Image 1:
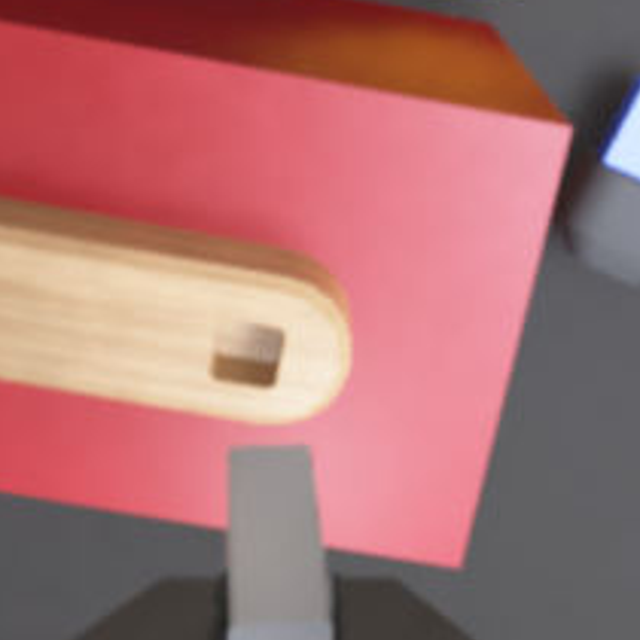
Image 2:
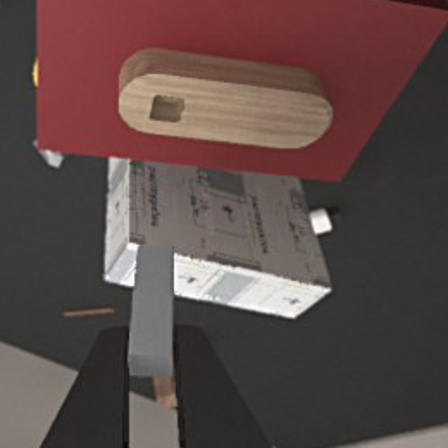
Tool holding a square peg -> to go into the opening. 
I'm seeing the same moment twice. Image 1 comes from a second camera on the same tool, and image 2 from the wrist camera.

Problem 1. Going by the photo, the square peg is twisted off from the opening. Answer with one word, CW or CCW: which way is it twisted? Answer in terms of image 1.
CCW
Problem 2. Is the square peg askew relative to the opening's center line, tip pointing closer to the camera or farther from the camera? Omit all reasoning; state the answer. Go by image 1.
closer
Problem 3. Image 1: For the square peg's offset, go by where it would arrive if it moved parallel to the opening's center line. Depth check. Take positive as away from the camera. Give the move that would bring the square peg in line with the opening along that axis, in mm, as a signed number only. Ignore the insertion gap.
+5.8
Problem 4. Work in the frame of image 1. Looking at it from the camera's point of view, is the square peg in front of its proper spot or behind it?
front
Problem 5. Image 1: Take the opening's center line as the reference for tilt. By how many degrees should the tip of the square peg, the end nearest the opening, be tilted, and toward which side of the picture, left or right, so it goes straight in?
5° to the right
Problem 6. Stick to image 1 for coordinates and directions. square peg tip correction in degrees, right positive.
5
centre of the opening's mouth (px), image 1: (247, 354)
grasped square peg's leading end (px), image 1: (269, 481)
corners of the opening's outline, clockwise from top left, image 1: (219, 317), (286, 329), (274, 391), (208, 379)
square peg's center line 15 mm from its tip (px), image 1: (276, 582)
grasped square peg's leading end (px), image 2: (155, 257)
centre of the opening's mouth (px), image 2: (167, 109)
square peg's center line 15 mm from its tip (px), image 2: (152, 317)
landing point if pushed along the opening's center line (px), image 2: (150, 125)
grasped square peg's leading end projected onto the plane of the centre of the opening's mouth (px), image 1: (282, 314)
